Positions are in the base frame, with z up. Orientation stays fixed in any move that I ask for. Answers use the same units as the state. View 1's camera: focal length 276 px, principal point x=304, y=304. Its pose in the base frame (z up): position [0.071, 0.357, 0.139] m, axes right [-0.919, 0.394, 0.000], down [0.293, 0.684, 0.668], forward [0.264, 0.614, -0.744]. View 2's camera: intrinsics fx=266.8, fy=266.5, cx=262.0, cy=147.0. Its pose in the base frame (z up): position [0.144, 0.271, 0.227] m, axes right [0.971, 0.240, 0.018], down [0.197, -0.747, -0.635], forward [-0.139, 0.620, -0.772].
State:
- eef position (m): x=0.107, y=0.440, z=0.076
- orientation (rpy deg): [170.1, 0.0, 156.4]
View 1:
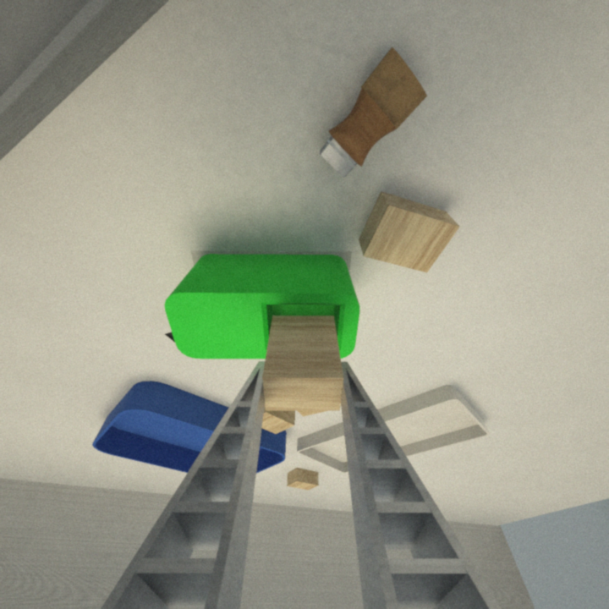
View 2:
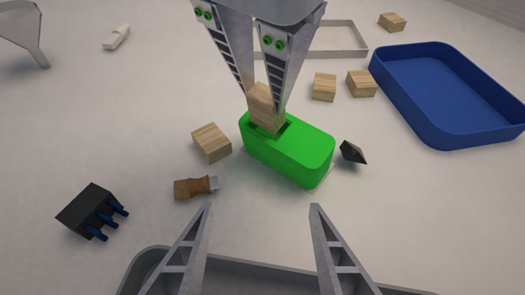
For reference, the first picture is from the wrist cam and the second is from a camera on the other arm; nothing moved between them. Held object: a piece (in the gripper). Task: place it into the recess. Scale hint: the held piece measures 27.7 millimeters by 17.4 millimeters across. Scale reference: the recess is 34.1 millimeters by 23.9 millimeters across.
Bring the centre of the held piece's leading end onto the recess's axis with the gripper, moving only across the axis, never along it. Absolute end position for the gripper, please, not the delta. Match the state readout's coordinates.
x=0.107, y=0.440, z=0.076
